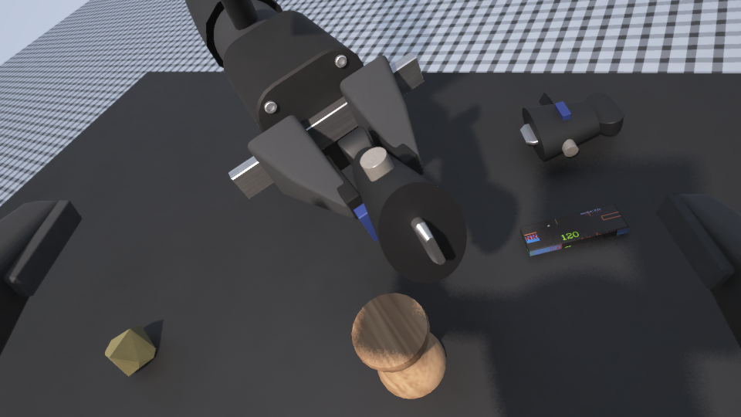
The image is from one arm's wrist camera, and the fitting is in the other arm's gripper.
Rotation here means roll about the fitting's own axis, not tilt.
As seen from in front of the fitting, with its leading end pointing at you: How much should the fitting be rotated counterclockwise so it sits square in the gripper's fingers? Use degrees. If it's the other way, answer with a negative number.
-2
